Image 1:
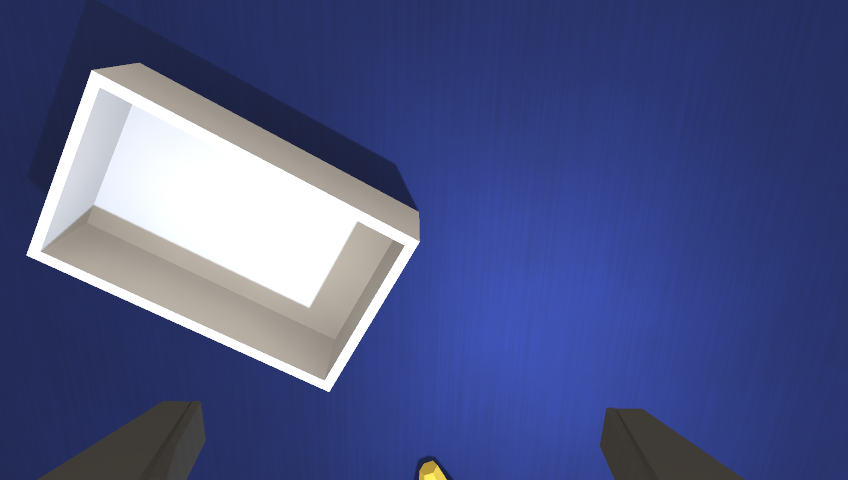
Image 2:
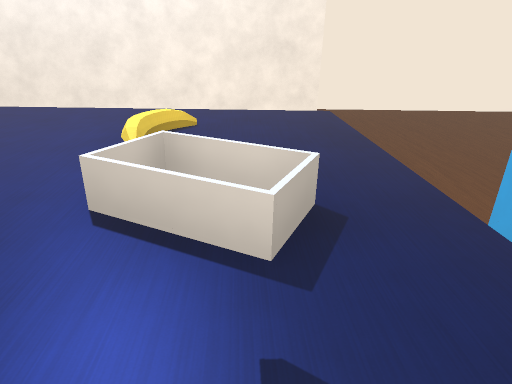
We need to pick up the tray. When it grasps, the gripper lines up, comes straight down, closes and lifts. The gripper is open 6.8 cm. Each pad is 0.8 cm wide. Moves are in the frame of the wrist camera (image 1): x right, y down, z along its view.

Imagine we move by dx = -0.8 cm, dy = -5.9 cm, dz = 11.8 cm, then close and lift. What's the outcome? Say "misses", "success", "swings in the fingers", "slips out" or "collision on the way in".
collision on the way in

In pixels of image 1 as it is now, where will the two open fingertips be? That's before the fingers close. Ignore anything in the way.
(303, 164) and (485, 169)

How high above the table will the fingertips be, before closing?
2.0 cm

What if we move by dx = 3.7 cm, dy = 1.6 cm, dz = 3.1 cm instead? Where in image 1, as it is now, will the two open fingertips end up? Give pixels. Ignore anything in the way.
(422, 446) and (723, 451)

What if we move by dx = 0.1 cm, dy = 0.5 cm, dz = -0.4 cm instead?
(198, 460) and (612, 466)

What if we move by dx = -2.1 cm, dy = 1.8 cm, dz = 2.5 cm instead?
(150, 470) and (468, 474)

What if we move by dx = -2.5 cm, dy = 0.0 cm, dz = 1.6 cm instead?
(106, 394) and (450, 400)

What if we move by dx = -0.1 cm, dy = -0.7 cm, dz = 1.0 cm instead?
(216, 365) and (578, 372)
